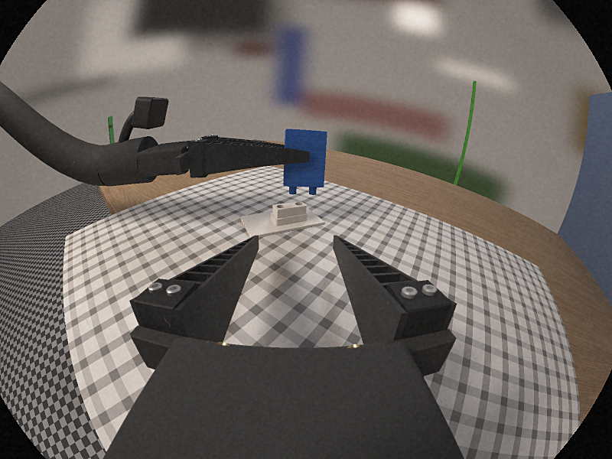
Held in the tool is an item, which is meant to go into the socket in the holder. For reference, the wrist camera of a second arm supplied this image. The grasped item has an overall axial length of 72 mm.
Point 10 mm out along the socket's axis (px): (290, 197)
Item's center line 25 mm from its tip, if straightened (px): (304, 173)
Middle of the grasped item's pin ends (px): (302, 194)
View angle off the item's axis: 79.6°
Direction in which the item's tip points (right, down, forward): [-0.04, 0.94, 0.34]

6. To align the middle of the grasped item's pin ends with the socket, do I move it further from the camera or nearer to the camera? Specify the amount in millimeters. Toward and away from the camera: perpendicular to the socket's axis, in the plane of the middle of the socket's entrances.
Unclear from this view: somewhere between 12.0 mm nearer and 0.0 mm. I'd look again from closer, or from another side.
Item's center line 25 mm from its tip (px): (303, 172)
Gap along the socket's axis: 11.6 mm
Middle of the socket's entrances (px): (289, 205)
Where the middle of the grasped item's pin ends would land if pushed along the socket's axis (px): (301, 203)
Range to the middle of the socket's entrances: 24.2 cm

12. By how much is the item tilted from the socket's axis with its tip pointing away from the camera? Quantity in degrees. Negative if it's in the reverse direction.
-10.5

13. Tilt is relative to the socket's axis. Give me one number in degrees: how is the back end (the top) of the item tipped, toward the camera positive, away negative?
-10.5°

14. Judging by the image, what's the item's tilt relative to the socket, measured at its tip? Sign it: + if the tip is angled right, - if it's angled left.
1.9°

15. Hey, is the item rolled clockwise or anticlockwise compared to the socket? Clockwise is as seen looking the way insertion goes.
Clockwise
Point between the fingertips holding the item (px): (307, 154)
